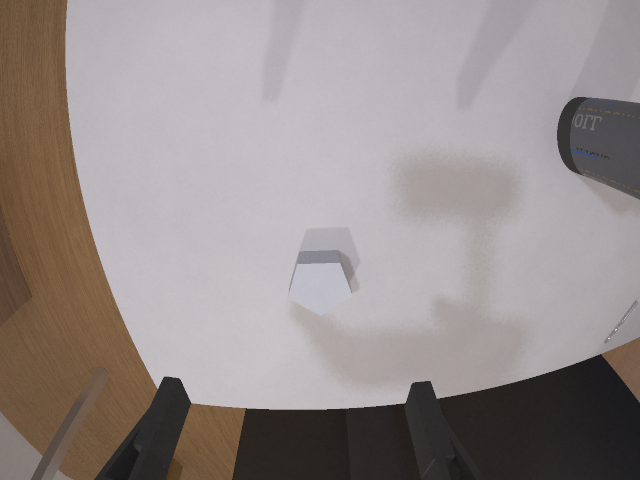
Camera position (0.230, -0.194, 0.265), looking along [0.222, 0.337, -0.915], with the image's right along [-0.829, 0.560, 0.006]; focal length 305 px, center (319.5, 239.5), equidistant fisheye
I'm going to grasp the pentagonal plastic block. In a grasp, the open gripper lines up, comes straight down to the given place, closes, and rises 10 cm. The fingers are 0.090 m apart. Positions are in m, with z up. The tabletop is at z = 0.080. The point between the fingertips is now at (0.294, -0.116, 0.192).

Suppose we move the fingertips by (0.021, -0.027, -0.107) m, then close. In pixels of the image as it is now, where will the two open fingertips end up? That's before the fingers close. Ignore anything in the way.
(193, 253) and (322, 253)

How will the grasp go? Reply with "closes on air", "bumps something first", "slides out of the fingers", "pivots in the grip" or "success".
bumps something first
